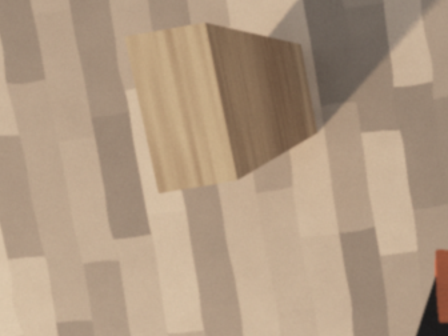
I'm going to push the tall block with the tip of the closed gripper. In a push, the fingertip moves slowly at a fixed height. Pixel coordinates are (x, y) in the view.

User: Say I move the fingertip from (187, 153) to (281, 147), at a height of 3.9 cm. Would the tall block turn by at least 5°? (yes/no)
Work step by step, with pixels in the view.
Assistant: In the view, it goes mostly right.
The center of mass is at (248, 98). Projected to the push's height, it's at (264, 96).
The push's line passes below the center of mass.
Pushing right, below the center of mass, turns it counterclockwise.
Answer: yes
